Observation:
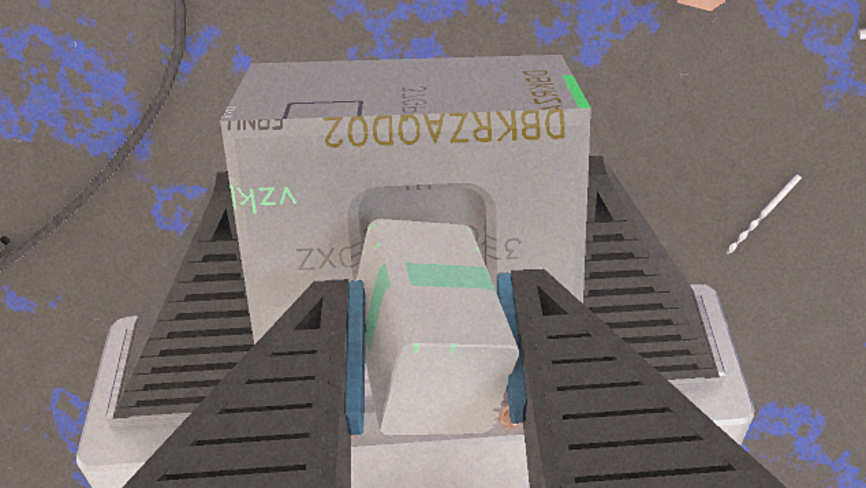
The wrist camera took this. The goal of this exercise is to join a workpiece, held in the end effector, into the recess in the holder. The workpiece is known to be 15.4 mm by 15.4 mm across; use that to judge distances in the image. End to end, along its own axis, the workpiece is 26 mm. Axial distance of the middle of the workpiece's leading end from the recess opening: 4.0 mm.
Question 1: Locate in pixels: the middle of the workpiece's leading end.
(411, 264)
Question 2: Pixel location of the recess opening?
(424, 251)
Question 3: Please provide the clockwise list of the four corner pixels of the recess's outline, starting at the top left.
(355, 196), (486, 190), (487, 301), (365, 308)
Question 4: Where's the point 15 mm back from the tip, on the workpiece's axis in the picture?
(431, 331)
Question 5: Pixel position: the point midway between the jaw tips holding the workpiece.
(431, 286)
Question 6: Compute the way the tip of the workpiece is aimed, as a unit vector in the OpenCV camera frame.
[-0.27, -0.57, 0.78]
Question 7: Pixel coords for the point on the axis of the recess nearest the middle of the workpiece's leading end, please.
(424, 263)
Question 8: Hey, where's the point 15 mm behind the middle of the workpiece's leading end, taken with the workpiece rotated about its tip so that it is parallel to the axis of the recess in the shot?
(412, 319)
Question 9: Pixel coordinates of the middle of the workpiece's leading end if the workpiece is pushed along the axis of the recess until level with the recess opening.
(411, 251)
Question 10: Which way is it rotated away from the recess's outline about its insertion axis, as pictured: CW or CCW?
CW
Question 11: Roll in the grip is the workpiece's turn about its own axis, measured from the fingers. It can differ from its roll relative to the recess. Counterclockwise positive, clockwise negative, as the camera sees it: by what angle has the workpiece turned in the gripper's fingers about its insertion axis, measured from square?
-15°
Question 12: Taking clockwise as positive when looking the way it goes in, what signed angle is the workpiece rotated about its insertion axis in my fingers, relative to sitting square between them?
15°
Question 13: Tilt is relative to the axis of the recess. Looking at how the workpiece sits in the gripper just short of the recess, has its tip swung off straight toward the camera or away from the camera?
Its tip has swung 9° toward the camera.
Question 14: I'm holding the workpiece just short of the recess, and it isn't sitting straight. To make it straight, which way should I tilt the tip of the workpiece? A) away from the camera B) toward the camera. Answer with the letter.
A
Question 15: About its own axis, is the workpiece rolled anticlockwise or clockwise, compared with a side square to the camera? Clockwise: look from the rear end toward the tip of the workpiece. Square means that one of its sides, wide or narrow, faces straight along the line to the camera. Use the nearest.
clockwise
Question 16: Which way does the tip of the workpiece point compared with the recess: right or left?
Left
